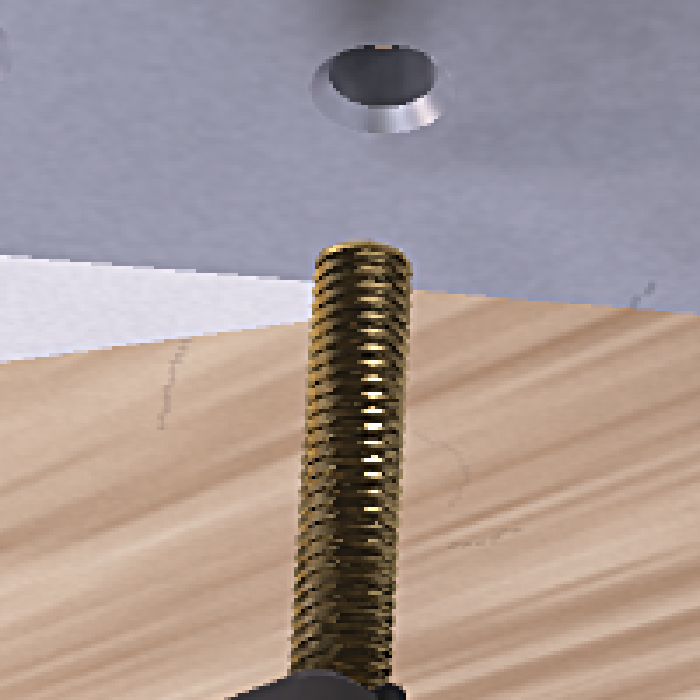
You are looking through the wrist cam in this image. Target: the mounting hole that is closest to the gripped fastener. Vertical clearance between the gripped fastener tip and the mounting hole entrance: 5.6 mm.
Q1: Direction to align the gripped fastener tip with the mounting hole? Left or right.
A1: Right
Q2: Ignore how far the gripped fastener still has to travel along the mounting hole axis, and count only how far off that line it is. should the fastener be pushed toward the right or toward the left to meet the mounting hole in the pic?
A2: toward the right
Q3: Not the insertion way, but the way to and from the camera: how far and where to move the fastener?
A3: 3.5 mm closer to the camera
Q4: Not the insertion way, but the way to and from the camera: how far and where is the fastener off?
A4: 3.5 mm too far from the camera
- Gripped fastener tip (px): (363, 264)
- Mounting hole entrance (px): (382, 90)
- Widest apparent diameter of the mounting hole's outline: 108 px
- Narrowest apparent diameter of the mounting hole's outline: 66 px
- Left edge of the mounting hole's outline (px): (328, 89)
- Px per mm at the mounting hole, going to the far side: 15.6
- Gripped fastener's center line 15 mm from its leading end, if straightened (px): (359, 609)
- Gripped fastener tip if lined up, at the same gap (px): (381, 213)
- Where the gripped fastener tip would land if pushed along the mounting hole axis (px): (364, 143)
